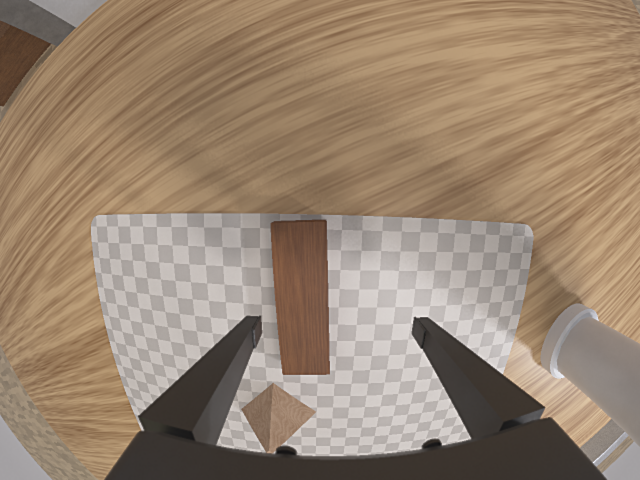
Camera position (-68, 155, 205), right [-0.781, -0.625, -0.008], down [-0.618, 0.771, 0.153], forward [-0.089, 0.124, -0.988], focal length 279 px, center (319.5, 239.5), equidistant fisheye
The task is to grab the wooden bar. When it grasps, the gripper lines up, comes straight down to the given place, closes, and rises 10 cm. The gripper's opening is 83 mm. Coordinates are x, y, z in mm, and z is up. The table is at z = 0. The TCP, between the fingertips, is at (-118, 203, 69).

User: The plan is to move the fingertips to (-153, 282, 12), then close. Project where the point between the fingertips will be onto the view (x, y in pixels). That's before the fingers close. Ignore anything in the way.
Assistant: (305, 383)

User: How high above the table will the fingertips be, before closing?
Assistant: 12 mm

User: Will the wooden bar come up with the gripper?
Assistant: No.

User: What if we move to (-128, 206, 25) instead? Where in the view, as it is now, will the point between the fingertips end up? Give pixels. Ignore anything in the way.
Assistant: (342, 310)

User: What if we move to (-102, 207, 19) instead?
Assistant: (312, 286)

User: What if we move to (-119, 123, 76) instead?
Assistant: (442, 214)

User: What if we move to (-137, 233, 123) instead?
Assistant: (333, 448)
